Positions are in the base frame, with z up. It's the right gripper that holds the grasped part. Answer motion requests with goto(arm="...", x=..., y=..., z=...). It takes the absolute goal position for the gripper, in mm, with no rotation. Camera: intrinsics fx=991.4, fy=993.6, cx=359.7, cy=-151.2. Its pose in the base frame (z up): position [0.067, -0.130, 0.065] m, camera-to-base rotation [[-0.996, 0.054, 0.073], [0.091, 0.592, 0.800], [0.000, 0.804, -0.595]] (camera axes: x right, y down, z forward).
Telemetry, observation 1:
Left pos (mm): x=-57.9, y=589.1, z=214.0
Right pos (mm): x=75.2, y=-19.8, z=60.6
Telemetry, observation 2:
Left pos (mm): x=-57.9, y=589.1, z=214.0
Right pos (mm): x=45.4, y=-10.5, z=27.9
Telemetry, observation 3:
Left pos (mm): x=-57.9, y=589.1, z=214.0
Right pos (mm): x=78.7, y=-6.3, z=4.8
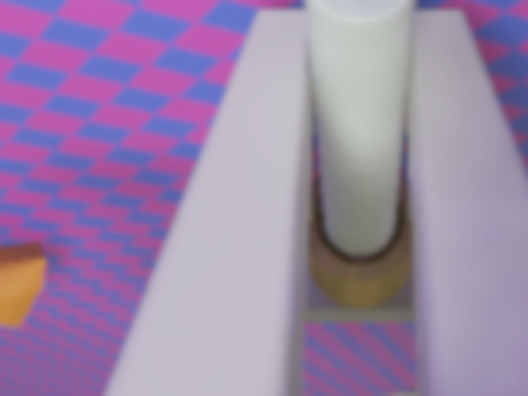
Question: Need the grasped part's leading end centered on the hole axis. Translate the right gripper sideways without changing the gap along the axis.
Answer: goto(arm="right", x=78.6, y=-6.3, z=4.7)

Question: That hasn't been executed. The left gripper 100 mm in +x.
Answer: goto(arm="left", x=42.1, y=589.1, z=214.0)
